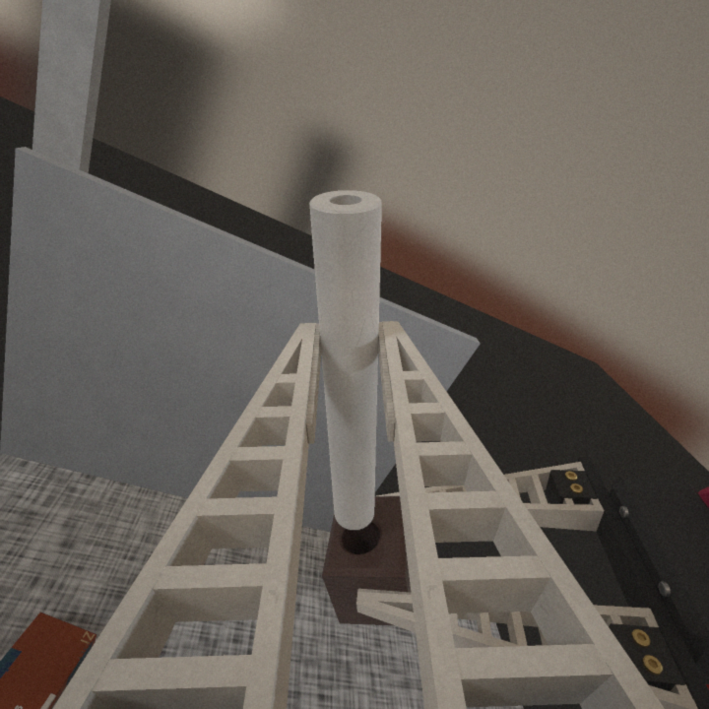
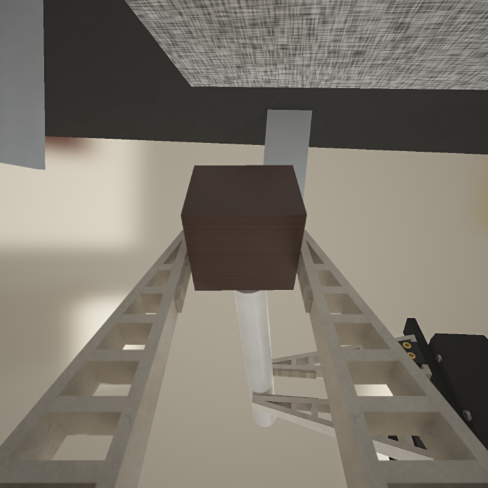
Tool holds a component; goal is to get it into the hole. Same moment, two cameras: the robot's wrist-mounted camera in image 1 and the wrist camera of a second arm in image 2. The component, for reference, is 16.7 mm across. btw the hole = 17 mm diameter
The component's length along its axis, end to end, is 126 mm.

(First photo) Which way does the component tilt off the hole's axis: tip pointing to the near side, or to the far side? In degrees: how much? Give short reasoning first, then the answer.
Tip at (354, 511)
50 mm back along its center line: (351, 427)
If it were straight, that would be at (329, 418)
The difference has a component of 13.3 px to the near side
At about 1.8 px/mm, that's 13.3 / 1.8 = 7.4 mm
Its back end leans asin(7.4 / 50) = 9° that way, so its tip points to the far side
=> Far side, 9°

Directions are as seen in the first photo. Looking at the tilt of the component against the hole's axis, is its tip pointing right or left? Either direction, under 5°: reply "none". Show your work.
Tip at (354, 511)
50 mm back along its center line: (351, 427)
If it were straight, that would be at (329, 418)
The difference has a component of 18.8 px right
At about 2.88 px/mm, that's 18.8 / 2.88 = 6.5 mm
Its back end leans asin(6.5 / 50) = 7° that way, so its tip points left
=> Left
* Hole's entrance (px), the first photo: (360, 534)
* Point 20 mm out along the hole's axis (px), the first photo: (352, 504)
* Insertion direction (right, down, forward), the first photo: [0.17, 0.85, 0.50]
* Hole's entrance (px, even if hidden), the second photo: (249, 259)
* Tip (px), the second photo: (249, 282)
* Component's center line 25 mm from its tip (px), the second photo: (253, 317)
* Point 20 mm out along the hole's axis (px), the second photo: (249, 287)
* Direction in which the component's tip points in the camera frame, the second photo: [-0.10, -0.84, -0.53]
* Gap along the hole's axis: 15.5 mm
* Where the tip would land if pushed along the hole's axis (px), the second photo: (249, 260)
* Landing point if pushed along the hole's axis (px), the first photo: (360, 534)
